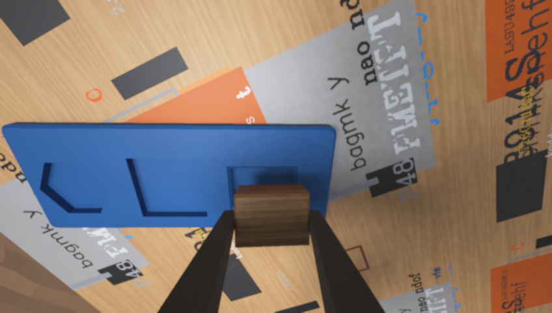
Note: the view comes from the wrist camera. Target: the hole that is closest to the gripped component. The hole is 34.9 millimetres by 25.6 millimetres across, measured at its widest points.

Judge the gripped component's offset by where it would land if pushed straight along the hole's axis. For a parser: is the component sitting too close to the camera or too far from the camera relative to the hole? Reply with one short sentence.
It is too far from the camera.
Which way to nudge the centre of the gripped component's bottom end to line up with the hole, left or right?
left
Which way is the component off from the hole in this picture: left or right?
right
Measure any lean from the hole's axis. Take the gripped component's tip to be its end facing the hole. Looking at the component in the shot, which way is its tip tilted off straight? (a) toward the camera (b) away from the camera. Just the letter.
b
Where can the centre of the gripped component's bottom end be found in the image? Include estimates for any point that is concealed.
(270, 205)
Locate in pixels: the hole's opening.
(262, 189)
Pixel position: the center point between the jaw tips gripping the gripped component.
(272, 213)
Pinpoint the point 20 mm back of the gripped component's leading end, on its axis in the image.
(272, 219)
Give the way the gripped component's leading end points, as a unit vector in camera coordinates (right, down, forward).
[-0.06, -0.06, 1.00]
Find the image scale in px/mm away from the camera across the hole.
1.5
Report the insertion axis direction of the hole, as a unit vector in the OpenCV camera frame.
[-0.01, -0.41, 0.91]
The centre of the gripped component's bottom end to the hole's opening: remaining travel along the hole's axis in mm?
12 mm
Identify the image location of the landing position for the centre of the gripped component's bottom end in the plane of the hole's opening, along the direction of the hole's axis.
(270, 193)
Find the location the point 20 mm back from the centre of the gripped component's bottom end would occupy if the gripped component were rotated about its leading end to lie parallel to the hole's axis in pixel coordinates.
(270, 233)
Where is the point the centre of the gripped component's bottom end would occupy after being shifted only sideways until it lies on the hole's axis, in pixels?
(262, 201)
